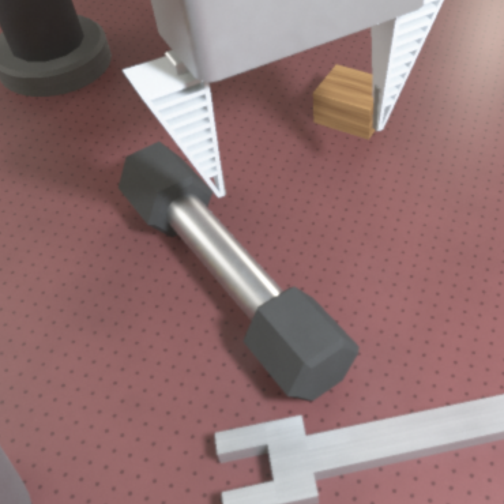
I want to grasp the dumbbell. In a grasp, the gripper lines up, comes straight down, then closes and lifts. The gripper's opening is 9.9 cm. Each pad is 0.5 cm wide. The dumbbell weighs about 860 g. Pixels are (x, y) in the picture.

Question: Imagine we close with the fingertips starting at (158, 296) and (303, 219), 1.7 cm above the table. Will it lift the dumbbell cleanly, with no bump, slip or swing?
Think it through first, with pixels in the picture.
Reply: Way in: clear.
The fingers overlap it by 1.5 cm from their tips.
Width at the pads: 2.3 cm
Once gripped, the pads press on it head-on.
Weight: about 860 g
Center of mass: (226, 259), 0.2 cm horizontally from the middle of where it's gripped
The pads can hold that.
Answer: Yes.
